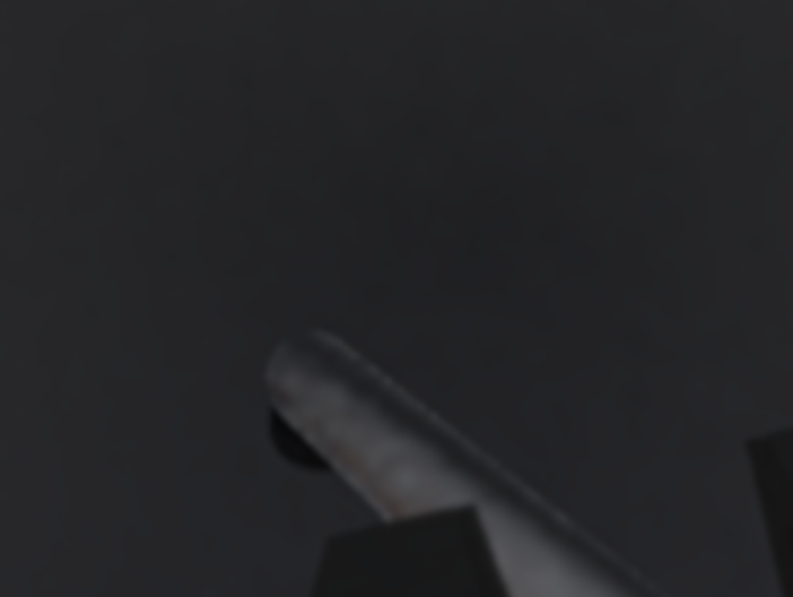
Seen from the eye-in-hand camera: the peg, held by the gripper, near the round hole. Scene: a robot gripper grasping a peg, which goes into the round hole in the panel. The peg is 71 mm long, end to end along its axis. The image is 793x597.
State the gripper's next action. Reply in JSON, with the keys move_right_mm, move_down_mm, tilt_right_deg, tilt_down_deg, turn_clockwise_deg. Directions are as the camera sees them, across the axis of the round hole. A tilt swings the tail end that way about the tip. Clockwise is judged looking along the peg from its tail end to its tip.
{"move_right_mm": -0.3, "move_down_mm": 11.5, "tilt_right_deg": -18, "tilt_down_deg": -1, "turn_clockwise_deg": 0}
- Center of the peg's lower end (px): (312, 379)
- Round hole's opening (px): (313, 426)
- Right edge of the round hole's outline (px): (356, 429)
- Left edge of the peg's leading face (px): (266, 380)
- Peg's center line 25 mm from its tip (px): (520, 563)
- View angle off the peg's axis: 23°
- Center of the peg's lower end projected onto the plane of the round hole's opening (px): (312, 257)
